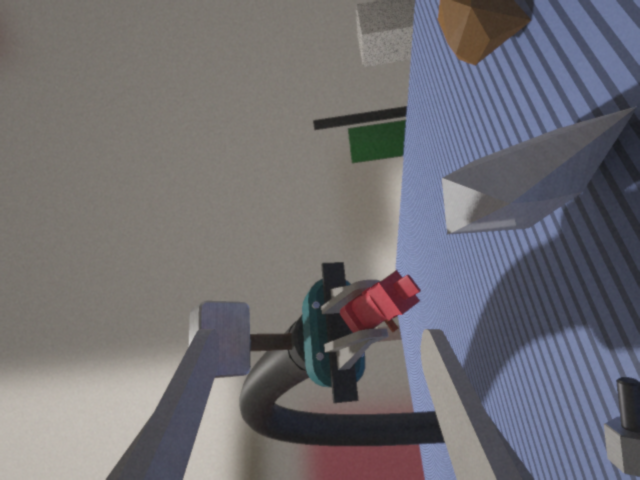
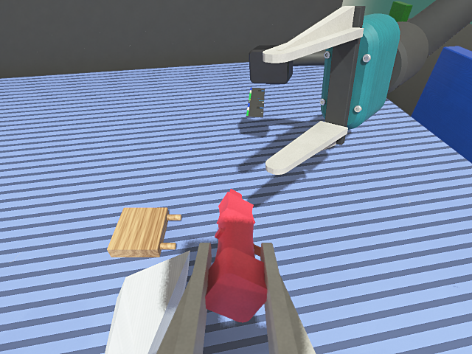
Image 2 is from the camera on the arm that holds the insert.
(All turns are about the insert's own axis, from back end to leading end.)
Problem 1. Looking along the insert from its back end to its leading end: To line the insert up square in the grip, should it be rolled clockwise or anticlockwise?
Anticlockwise
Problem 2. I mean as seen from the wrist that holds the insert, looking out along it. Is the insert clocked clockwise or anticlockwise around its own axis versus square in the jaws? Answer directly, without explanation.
Clockwise
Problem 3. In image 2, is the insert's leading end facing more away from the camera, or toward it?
Away
